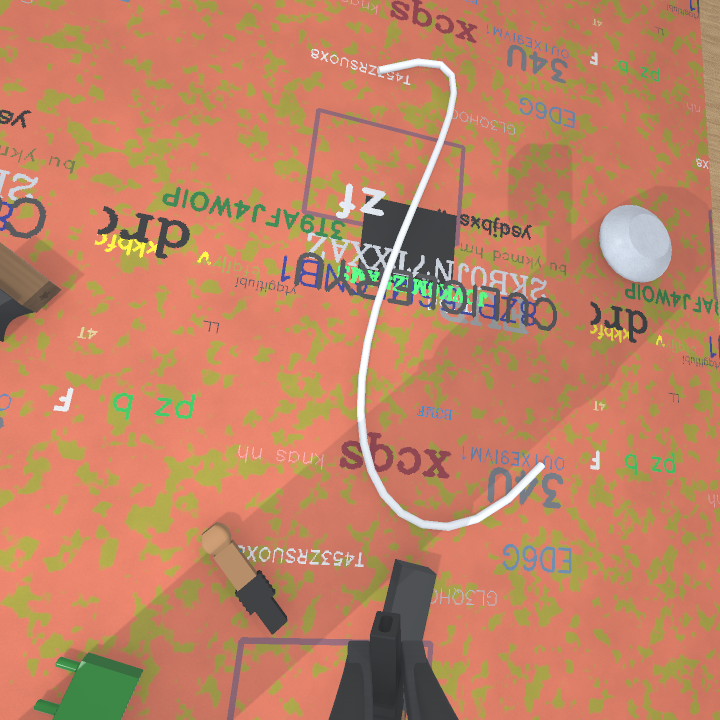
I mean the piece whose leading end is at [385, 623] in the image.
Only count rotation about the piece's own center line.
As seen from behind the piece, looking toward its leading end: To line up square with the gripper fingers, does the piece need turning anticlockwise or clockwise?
clockwise
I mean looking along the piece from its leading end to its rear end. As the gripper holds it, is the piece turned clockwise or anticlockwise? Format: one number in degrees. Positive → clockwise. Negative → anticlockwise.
13.2
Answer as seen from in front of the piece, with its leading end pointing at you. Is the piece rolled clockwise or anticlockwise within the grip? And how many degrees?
clockwise, 13.2°
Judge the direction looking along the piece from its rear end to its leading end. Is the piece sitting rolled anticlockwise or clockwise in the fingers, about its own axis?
anticlockwise
